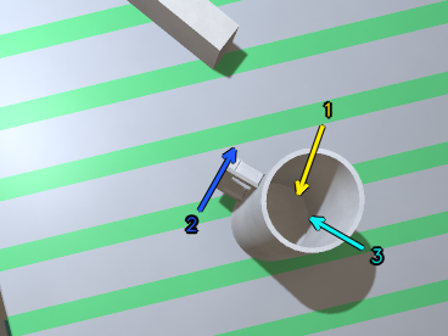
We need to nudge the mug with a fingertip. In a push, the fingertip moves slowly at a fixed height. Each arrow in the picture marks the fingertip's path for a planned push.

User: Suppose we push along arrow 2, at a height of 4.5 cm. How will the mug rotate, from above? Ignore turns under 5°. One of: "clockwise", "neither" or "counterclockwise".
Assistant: clockwise

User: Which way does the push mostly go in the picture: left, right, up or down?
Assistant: up

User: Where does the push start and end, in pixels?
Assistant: From [200, 209] to [233, 150]
